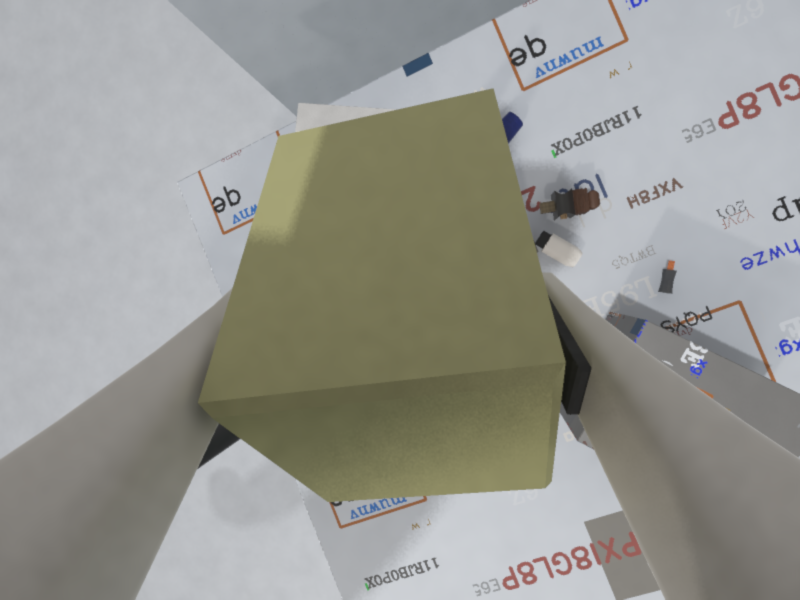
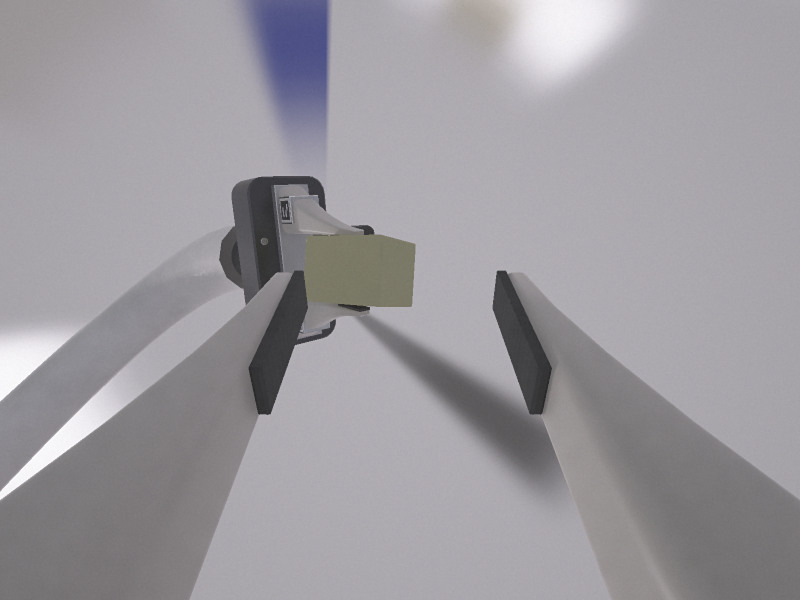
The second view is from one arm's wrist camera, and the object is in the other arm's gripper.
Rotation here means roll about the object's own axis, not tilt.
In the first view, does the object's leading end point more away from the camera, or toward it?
away
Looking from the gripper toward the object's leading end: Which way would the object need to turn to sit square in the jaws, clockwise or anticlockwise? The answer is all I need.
clockwise
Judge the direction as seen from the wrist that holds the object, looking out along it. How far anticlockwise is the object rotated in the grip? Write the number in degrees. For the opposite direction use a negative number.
13
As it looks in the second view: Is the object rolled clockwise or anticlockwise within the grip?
clockwise
